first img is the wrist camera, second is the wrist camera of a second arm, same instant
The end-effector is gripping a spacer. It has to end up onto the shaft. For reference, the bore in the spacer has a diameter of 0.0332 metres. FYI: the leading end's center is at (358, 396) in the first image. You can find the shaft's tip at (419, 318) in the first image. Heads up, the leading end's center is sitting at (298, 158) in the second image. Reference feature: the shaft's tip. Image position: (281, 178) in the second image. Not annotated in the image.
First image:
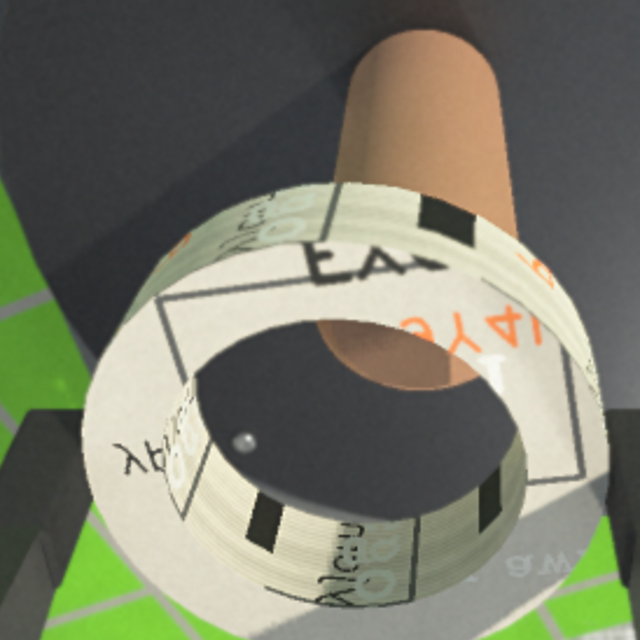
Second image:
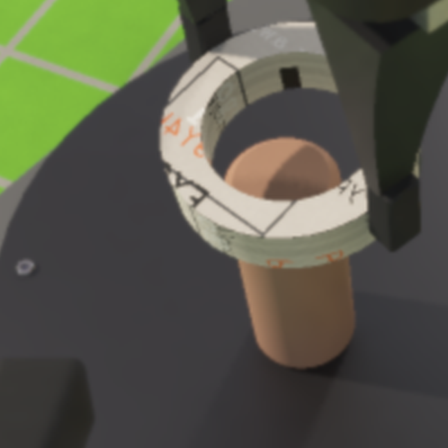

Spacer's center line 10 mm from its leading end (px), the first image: (346, 461)
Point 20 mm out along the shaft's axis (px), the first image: (417, 445)
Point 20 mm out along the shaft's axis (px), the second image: (271, 116)
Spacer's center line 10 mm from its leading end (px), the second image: (291, 129)
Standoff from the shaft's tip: 12.1 mm
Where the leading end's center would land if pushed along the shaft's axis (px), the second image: (303, 194)
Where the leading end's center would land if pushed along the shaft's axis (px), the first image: (364, 324)
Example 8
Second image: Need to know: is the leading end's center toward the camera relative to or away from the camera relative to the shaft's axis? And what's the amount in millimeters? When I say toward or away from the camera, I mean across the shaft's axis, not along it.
4.8 mm toward
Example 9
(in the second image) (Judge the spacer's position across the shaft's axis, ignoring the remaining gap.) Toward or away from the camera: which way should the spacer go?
Away from the camera
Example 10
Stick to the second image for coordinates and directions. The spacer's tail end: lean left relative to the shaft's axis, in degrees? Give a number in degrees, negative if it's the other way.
2
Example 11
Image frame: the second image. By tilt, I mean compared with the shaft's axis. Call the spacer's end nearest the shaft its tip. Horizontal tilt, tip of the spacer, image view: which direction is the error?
Right
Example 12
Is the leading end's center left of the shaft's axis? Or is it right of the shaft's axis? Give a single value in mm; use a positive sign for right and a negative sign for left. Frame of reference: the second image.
3.8
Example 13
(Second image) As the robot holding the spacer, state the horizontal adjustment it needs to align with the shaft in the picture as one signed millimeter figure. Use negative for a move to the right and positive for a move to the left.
+3.8 mm
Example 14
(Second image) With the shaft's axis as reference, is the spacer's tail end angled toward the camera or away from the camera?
Toward
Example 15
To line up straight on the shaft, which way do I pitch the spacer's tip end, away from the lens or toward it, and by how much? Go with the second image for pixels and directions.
Toward the lens, 4°
